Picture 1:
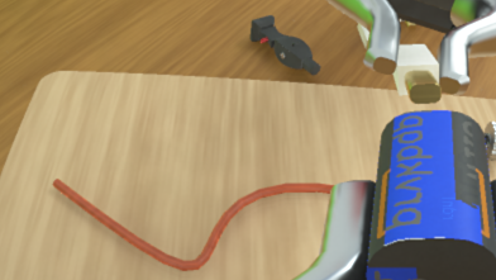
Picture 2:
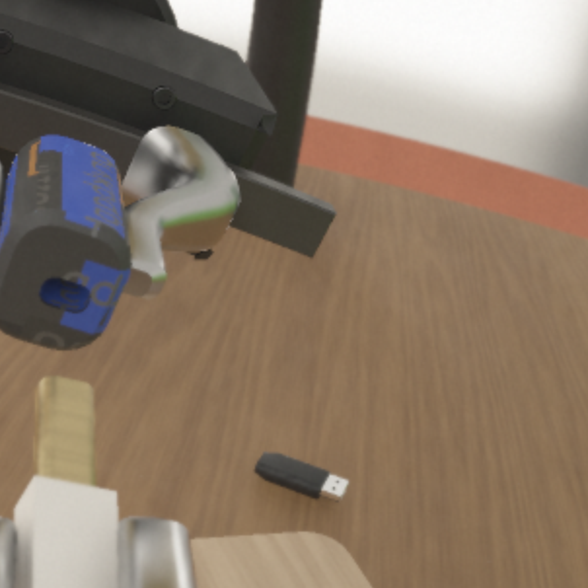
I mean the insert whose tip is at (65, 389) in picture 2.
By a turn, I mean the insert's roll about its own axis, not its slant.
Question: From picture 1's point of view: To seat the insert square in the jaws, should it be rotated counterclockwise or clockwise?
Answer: clockwise
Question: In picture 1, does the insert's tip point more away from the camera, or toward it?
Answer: toward
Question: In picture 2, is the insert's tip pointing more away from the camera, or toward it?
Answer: away
